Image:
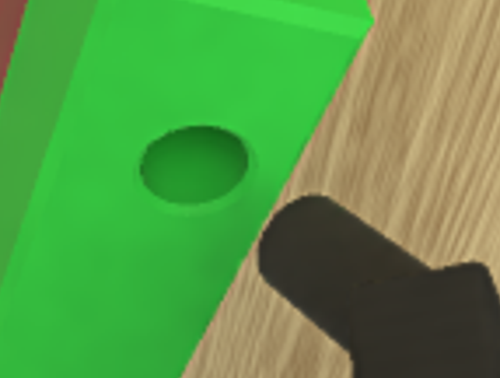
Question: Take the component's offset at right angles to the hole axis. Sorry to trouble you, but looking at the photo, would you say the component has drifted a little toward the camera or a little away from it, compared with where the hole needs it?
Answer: toward
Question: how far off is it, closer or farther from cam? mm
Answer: closer, 2.8 mm
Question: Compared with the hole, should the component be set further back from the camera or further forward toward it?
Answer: Further back
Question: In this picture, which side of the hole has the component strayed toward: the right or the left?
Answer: It has strayed toward the right.
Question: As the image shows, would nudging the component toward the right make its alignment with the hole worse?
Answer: Yes
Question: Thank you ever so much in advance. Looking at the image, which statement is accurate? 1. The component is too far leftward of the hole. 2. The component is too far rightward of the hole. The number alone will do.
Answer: 2
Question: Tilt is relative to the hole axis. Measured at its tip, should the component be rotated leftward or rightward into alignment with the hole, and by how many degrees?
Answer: Rightward, 24.4°
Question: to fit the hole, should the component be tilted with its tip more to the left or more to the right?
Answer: right
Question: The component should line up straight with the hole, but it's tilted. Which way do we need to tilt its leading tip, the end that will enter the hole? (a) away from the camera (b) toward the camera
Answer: b
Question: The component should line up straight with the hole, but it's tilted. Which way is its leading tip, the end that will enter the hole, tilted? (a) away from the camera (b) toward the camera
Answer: a
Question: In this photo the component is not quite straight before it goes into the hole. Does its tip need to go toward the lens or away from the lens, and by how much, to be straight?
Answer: Toward the lens, 13.8°
